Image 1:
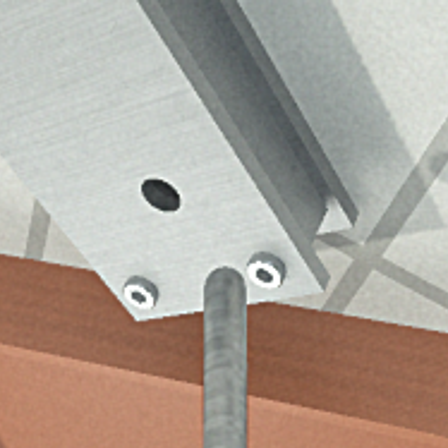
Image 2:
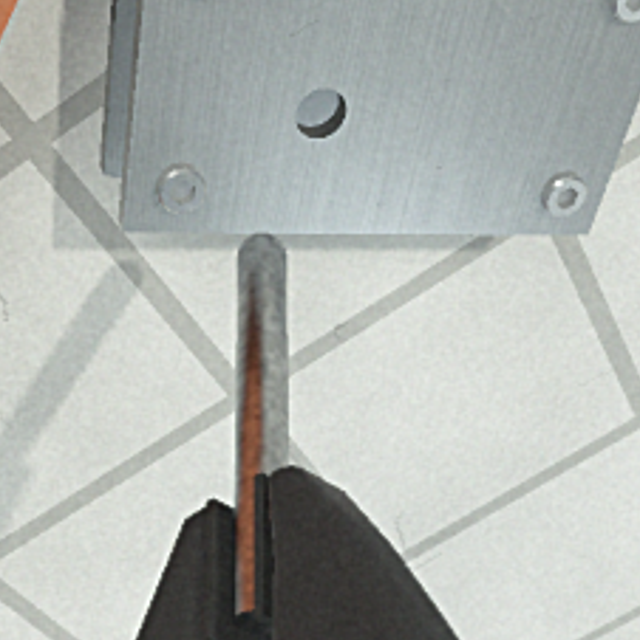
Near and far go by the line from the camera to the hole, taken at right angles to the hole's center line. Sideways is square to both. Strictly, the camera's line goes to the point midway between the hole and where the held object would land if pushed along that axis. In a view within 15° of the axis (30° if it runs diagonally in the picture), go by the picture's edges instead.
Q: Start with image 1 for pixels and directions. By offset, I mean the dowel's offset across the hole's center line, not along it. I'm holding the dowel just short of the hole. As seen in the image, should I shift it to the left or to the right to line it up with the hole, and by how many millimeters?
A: To the left, 11.0 mm
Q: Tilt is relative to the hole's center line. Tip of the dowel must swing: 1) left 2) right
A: 2
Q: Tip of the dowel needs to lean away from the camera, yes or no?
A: No
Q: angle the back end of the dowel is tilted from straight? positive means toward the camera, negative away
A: +8°
